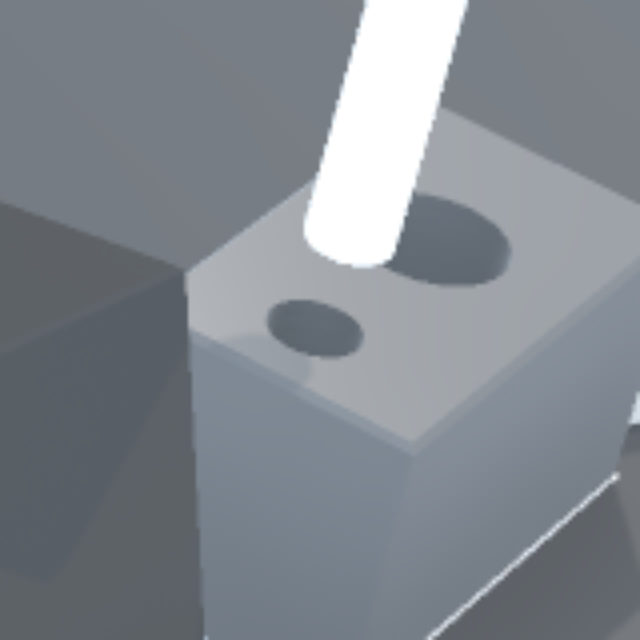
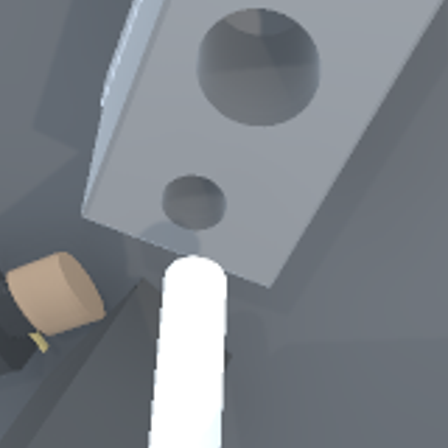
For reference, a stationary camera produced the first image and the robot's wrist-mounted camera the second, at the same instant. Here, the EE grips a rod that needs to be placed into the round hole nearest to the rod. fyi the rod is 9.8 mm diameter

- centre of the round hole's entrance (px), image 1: [314, 328]
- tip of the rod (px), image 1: [349, 238]
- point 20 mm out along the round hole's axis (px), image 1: [356, 172]
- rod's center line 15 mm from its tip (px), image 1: [382, 120]
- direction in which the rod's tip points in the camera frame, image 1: [-0.19, 0.80, 0.57]
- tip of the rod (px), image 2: [195, 280]
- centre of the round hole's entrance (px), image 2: [194, 203]
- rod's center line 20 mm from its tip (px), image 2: [189, 373]
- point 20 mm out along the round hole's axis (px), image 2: [186, 284]
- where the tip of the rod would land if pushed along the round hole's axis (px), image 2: [200, 224]
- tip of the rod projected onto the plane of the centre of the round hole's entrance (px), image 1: [319, 350]

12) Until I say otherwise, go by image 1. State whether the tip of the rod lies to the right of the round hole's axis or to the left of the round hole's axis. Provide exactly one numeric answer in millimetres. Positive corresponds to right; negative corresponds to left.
1

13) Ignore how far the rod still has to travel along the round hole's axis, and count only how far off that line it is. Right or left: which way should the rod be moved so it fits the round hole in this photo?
left

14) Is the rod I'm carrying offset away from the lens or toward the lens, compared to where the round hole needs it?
It's offset toward the lens.

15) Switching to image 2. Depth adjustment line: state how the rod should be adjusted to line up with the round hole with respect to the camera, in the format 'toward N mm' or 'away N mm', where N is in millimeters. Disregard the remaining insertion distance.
toward 4 mm

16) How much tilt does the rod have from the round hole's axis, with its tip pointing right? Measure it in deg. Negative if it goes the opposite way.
-1.0
